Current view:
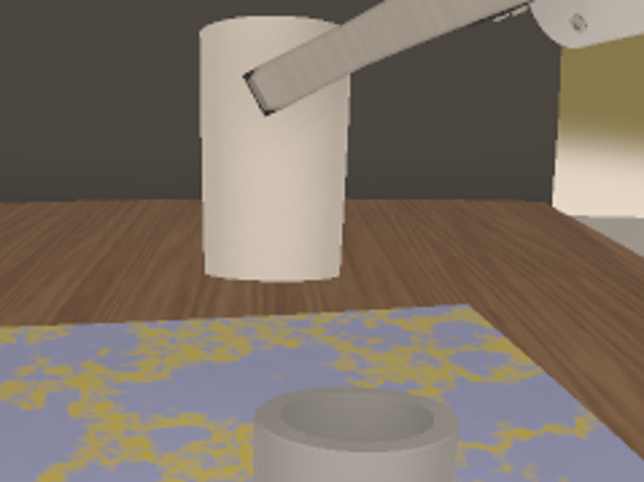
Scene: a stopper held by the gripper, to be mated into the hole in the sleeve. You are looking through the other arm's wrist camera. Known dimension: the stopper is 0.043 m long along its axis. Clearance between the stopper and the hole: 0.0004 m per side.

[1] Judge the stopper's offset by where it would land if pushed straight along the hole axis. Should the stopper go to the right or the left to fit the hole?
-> It should go to the right.
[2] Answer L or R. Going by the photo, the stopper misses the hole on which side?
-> L
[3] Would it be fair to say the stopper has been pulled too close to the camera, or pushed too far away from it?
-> pushed
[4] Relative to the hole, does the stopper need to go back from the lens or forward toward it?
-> Forward toward the lens, 9.4 mm.
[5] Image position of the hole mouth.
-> [357, 414]
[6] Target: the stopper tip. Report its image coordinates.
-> [272, 272]
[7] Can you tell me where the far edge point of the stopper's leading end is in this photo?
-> [276, 265]
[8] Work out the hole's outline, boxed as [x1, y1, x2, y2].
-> [280, 392, 433, 442]
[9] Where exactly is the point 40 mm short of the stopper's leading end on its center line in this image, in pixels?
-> [275, 52]
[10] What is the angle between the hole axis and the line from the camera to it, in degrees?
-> 71.4°
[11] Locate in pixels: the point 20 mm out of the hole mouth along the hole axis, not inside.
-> [362, 300]
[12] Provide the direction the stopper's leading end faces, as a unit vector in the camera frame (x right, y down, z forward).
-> [-0.02, 0.99, 0.11]
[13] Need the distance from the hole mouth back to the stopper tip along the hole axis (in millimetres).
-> 23.3 mm
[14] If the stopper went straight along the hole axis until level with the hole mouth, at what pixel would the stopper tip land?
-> [269, 396]
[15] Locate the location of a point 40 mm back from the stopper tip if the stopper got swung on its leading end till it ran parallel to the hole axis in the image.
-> [275, 52]
